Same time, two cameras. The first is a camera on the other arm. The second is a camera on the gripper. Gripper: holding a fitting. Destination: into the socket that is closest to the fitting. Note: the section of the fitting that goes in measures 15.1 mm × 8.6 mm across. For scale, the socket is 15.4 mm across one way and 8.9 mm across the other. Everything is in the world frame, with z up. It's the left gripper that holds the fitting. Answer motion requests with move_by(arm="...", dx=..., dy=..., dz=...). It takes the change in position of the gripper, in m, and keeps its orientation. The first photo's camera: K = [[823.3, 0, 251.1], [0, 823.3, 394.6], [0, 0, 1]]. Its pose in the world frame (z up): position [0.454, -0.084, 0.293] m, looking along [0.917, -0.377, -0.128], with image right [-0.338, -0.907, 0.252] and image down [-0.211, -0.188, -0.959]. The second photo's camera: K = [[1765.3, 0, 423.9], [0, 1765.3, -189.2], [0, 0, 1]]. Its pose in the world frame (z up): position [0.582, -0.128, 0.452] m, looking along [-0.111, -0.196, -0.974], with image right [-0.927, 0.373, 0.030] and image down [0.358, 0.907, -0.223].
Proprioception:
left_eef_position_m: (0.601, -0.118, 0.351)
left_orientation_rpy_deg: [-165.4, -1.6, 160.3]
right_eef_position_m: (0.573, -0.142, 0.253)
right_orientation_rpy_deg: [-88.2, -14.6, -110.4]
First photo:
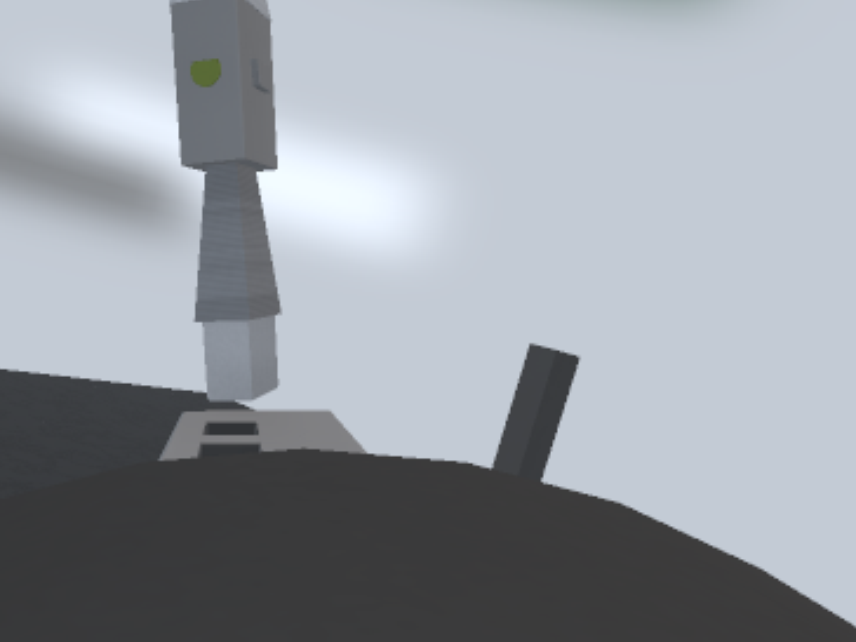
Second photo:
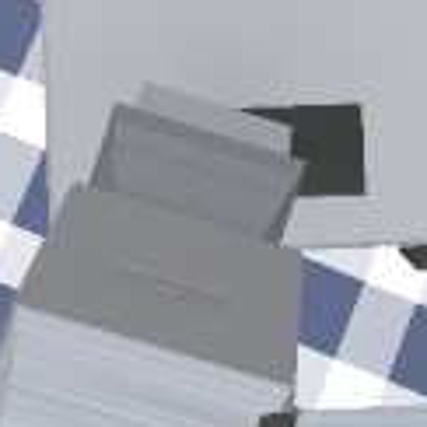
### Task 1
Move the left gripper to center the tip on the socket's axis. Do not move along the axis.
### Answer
move_by(arm="left", dx=-0.006, dy=0.005, dz=0.000)

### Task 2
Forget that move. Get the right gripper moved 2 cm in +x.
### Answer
move_by(arm="right", dx=0.020, dy=0.000, dz=0.000)
